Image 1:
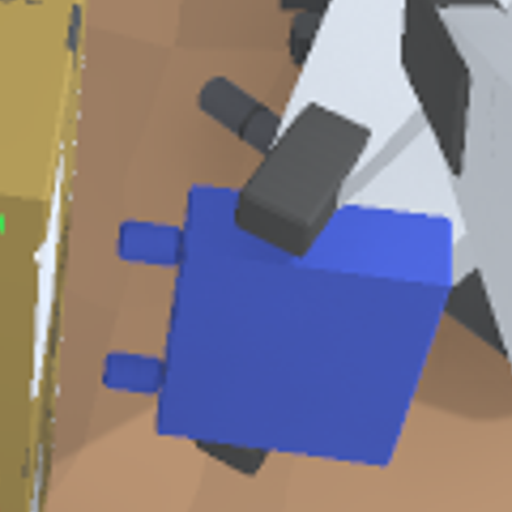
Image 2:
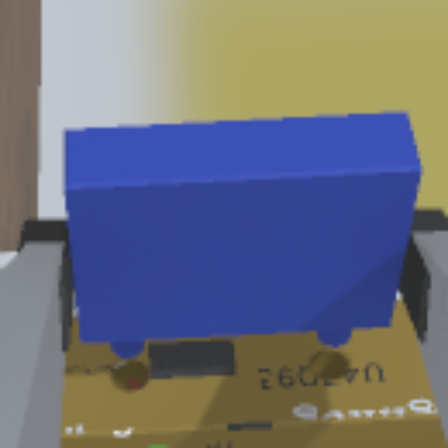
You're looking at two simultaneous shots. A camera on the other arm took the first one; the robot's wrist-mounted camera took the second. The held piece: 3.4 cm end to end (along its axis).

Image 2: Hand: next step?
It's lined up and straight, so push it straight in.
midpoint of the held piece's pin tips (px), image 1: (111, 307)
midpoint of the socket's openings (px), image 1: (59, 300)
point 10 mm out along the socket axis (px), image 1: (148, 312)
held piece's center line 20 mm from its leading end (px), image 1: (292, 331)
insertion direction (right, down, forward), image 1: [-0.99, -0.13, 0.10]
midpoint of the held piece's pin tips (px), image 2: (230, 341)
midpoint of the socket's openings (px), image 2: (229, 368)
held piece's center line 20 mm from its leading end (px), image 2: (235, 235)
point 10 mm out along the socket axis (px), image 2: (231, 320)
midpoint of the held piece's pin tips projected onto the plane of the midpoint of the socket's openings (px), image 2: (229, 368)
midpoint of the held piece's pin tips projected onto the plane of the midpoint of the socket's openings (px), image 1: (59, 299)
